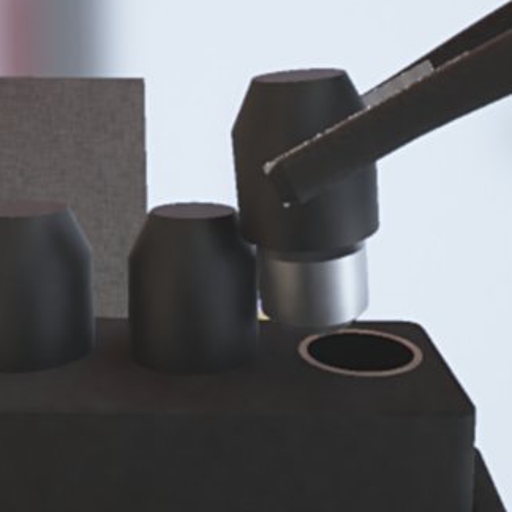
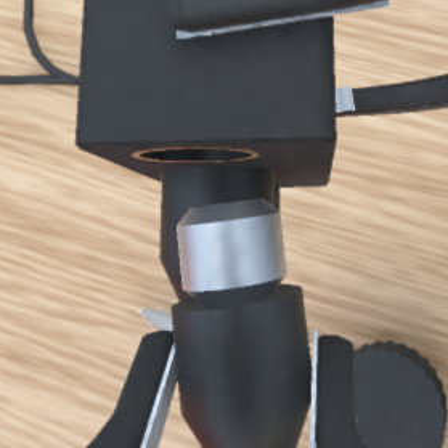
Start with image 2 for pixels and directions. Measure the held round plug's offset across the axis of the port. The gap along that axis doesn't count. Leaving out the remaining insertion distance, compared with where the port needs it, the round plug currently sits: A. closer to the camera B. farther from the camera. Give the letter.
B
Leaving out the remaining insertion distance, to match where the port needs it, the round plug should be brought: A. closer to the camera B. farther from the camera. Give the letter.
A
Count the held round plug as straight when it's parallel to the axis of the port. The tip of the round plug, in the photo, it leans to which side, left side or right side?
left
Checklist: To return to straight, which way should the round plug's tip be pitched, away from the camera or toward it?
The tip should be pitched 4° away from the camera.
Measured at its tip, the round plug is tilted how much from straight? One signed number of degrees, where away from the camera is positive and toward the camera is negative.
-4°
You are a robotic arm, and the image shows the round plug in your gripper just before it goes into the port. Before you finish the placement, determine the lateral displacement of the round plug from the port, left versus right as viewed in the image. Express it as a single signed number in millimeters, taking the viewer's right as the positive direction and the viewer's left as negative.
+4.6 mm
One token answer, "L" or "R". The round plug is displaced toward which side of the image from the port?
R
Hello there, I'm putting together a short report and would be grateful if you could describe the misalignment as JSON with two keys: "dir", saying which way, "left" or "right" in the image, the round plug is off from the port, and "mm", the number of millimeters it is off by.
{"dir": "right", "mm": 4.6}
